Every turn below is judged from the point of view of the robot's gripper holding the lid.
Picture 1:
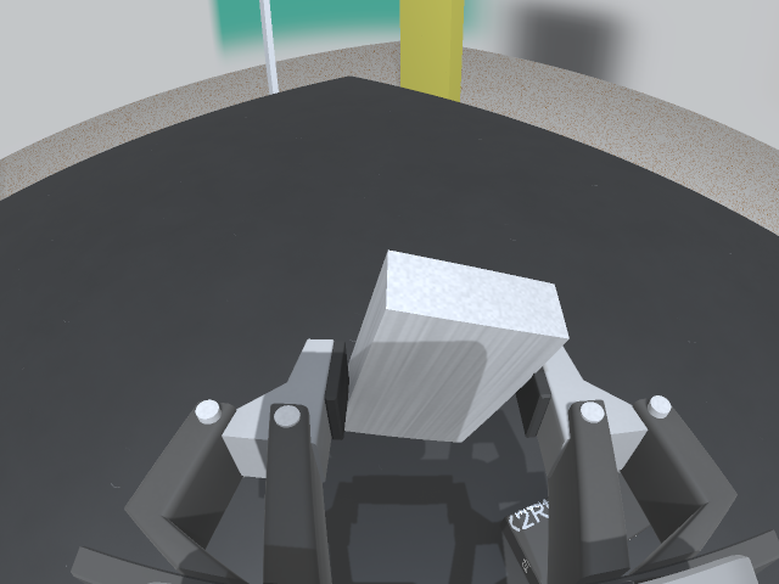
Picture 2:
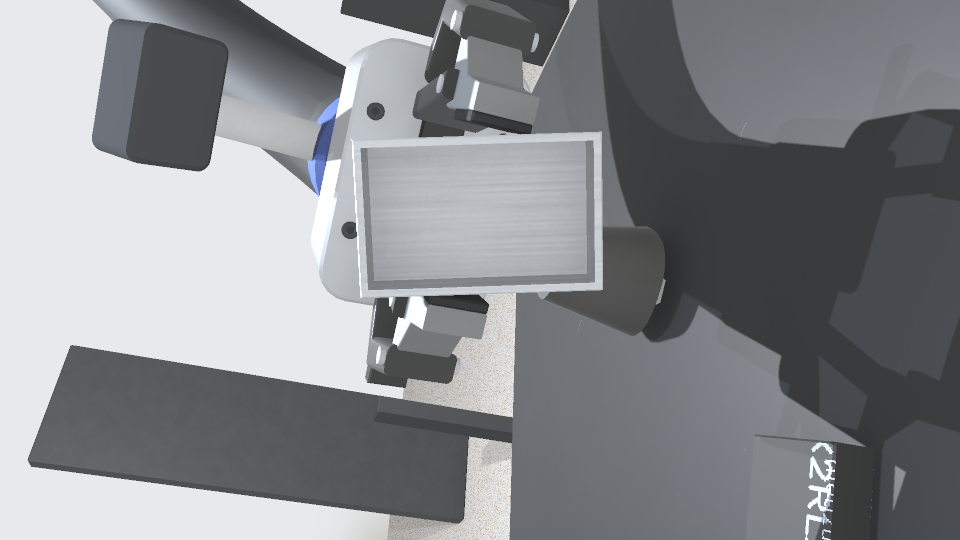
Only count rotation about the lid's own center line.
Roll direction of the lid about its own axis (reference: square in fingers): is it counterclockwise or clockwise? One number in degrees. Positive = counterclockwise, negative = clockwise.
-15
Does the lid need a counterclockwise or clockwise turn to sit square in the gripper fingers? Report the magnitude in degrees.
counterclockwise, 15°
